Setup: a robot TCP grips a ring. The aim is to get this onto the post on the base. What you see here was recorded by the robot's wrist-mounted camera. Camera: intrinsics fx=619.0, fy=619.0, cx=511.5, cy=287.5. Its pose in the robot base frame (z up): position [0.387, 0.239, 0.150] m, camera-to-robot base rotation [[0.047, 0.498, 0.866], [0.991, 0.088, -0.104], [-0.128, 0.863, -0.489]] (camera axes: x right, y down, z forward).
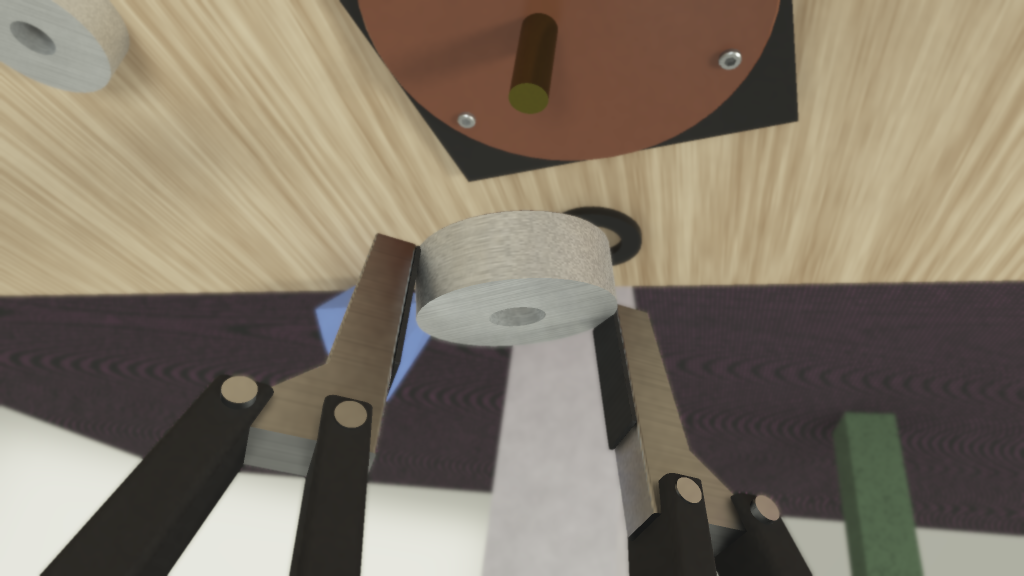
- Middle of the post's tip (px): (528, 98)
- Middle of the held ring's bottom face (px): (512, 256)
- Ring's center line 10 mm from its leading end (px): (515, 299)
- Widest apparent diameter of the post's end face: 40 px
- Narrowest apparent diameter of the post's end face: 30 px
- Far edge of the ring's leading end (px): (504, 292)
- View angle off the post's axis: 44°
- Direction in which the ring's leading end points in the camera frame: [-0.07, -0.93, 0.37]
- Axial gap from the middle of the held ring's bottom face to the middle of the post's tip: 44 mm
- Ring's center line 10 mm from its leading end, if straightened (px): (506, 296)
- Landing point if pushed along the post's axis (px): (534, 109)
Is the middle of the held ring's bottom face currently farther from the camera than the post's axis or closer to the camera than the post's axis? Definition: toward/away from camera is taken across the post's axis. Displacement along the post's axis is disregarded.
Farther
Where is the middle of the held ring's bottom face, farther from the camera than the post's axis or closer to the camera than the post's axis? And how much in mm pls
Farther, 3 mm
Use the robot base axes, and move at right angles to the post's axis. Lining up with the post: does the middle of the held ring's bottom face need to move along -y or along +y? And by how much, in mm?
-y, 2 mm
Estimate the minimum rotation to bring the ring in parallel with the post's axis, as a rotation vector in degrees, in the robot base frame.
[11, -8, 0]
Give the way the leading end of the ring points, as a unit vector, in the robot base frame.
[-0.14, -0.19, -0.97]
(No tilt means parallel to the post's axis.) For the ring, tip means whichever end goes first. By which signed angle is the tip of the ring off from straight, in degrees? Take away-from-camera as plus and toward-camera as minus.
-7°
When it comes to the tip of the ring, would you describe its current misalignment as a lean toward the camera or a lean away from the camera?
Toward
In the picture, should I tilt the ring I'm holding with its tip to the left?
No
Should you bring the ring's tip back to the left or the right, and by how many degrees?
The right, 12°
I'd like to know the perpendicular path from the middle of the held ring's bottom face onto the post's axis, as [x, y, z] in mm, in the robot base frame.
[-3.4, -1.5, 0.0]
